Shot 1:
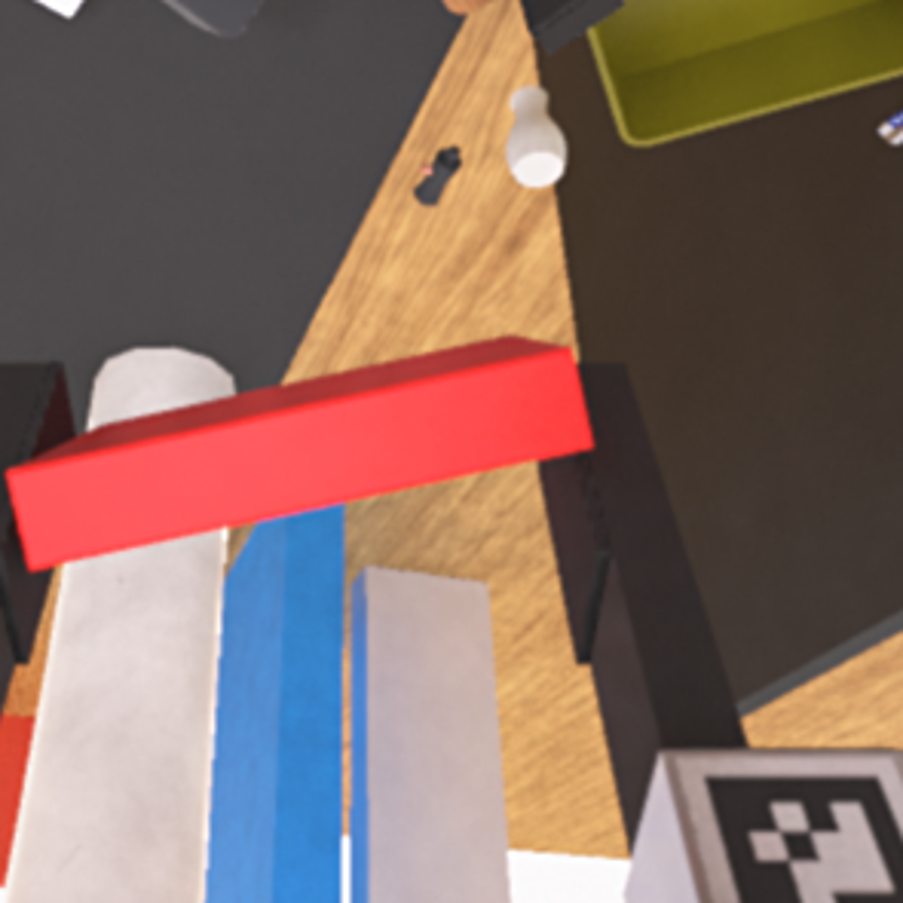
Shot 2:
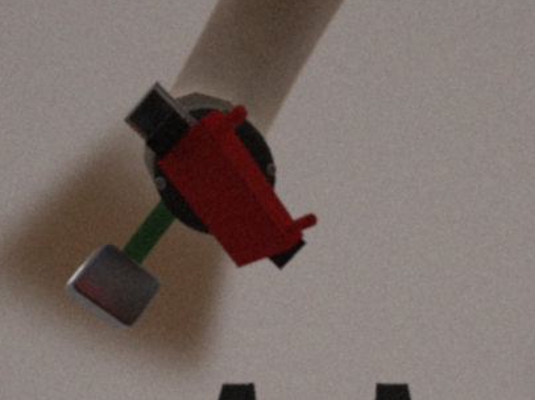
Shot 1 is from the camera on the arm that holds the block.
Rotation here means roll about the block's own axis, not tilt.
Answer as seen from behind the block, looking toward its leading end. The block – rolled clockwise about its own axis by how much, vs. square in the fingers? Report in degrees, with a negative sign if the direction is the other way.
-12.5
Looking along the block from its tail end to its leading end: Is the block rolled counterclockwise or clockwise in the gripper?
Counterclockwise
